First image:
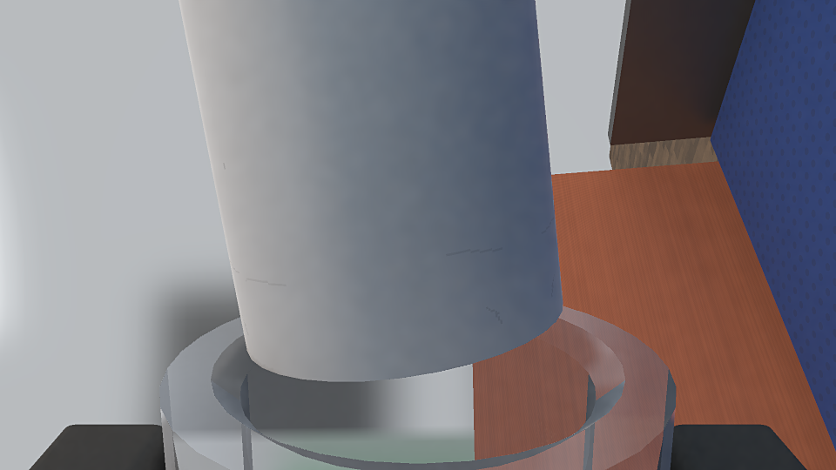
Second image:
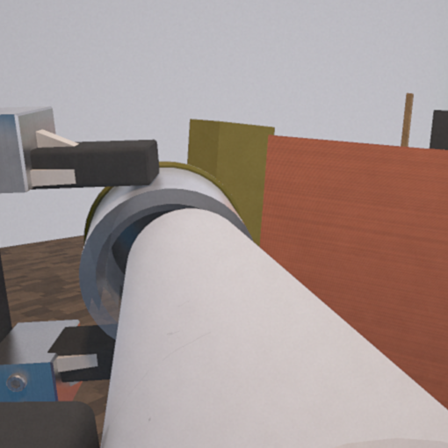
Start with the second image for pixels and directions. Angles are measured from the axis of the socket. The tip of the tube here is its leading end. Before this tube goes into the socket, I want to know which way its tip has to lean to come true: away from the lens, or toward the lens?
Toward the lens
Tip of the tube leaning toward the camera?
No
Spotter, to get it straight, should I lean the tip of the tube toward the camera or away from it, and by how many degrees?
Toward the camera, 7°
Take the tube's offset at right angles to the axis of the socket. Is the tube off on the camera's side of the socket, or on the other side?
the camera's side
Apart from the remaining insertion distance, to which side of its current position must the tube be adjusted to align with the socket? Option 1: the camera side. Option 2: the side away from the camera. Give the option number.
2
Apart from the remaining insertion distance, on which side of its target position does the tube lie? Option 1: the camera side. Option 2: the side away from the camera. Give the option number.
1
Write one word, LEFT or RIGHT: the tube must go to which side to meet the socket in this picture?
LEFT
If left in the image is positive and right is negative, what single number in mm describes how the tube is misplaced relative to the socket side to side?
-4 mm
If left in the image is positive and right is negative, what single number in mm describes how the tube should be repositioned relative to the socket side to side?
+4 mm
